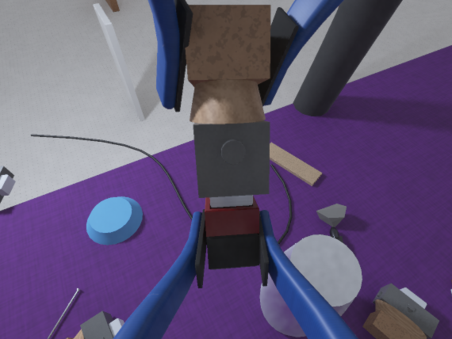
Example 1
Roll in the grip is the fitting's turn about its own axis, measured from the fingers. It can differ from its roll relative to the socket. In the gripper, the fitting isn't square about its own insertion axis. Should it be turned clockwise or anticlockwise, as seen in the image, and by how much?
anticlockwise, 22.5°
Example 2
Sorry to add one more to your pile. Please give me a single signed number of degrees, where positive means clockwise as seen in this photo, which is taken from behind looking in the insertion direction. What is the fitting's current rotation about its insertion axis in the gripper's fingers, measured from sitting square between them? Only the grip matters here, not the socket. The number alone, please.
22.5
